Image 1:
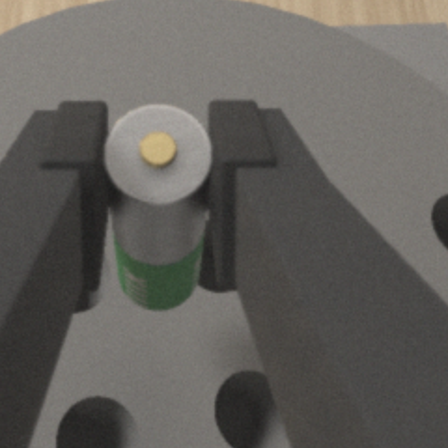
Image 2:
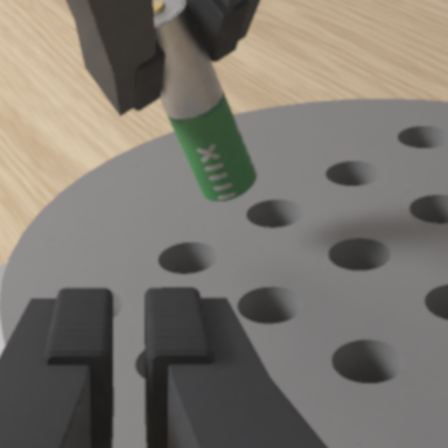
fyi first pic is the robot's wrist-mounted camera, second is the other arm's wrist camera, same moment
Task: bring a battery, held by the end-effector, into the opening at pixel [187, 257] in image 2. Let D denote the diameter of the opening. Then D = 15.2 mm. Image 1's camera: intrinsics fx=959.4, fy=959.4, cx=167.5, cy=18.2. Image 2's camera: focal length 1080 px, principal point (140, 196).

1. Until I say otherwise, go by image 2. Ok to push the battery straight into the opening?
Not yet. Tilt the battery's rear end 15.5 degrees to the right and 7.5 degrees away from the viewer, pivoting on its lower end. Shift the battery 12.0 mm to the left and 1.1 mm toward the viewer. Then slide it straight in.
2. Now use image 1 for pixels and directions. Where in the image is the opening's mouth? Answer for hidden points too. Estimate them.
(72, 273)
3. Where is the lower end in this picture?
(158, 270)
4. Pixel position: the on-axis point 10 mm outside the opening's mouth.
(84, 257)
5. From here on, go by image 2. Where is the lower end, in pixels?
(229, 183)
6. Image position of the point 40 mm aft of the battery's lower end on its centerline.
(171, 48)
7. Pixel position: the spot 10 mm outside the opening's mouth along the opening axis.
(184, 223)
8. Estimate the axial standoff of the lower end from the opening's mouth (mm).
19.5 mm
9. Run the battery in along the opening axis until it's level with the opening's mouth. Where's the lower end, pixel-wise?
(235, 251)
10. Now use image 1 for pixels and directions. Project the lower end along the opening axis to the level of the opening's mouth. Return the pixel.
(128, 300)
